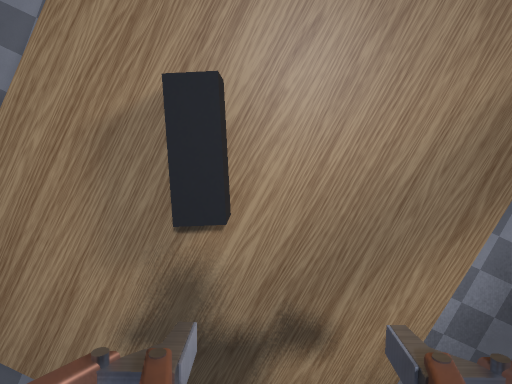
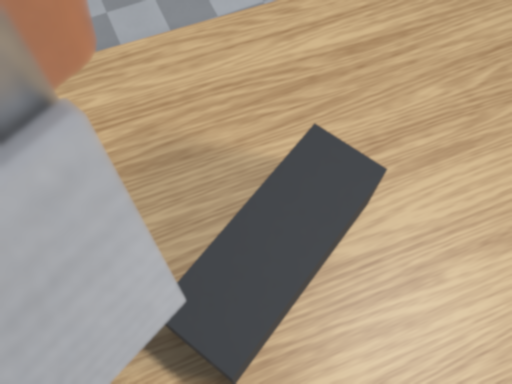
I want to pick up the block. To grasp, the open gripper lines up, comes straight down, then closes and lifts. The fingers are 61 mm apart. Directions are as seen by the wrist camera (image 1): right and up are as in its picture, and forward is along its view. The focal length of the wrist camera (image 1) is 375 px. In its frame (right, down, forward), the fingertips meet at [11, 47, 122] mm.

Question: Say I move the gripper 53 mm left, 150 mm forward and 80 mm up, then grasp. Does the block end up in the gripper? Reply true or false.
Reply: true
